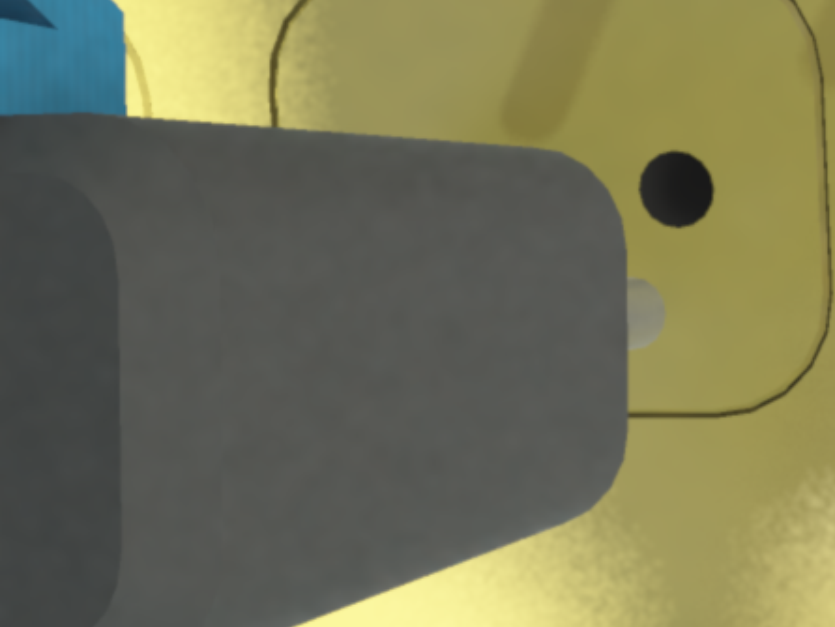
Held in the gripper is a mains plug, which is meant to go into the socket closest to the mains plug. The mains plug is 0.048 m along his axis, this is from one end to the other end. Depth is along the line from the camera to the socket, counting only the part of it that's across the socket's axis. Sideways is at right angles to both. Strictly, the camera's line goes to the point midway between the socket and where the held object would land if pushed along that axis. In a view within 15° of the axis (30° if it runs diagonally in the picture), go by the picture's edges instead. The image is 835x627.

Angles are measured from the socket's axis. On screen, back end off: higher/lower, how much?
Higher, 10°
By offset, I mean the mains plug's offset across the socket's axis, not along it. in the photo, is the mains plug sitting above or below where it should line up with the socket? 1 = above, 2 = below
2
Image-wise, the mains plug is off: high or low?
Low
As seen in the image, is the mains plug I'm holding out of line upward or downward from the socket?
downward
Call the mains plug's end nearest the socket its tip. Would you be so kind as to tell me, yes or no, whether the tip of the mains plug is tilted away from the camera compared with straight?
No
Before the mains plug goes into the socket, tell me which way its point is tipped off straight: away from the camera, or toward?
Toward
